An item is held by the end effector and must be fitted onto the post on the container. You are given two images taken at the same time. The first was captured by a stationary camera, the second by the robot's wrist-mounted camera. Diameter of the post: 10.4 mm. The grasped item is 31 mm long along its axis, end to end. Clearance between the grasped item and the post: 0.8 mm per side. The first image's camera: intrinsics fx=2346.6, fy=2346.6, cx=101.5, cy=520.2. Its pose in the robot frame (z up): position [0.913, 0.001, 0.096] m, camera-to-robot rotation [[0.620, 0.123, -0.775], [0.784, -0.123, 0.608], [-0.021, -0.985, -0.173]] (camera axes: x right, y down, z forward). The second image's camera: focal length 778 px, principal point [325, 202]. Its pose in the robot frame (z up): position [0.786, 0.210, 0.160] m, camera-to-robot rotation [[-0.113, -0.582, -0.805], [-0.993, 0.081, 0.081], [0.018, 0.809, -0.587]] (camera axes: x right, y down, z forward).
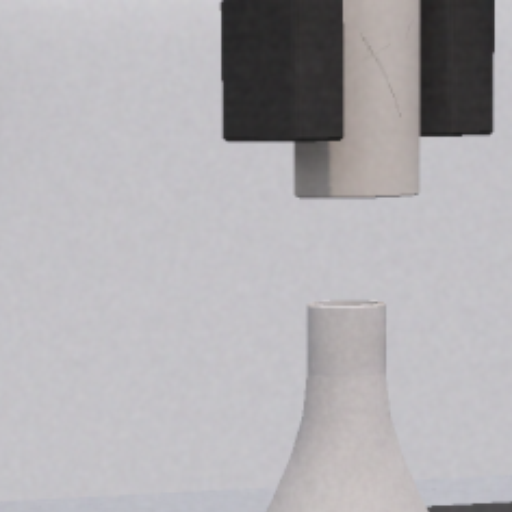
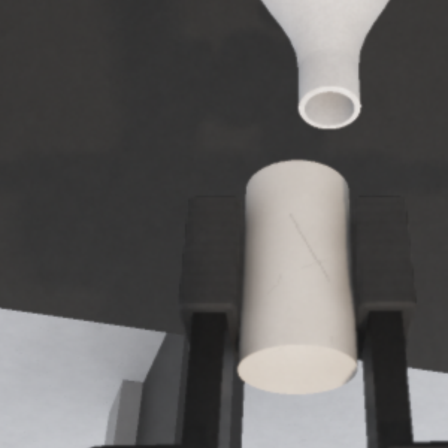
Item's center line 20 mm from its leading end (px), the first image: [355, 43]
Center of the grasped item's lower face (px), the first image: [356, 195]
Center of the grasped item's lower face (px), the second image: [297, 191]
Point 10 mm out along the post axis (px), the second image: [330, 154]
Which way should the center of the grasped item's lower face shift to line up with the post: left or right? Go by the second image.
Right
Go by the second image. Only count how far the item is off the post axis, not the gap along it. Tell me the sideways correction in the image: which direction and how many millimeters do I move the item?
Right, 6 mm
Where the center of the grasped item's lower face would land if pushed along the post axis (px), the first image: [356, 298]
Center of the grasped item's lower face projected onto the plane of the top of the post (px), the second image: [297, 128]
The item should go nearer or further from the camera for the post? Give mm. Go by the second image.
Nearer, 5 mm.
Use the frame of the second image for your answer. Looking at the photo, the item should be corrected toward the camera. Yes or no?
Yes
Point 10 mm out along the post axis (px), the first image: [345, 226]
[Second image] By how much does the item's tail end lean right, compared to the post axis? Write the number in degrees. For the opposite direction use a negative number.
0
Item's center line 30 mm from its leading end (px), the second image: [297, 361]
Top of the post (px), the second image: [329, 109]
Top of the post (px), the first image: [346, 303]
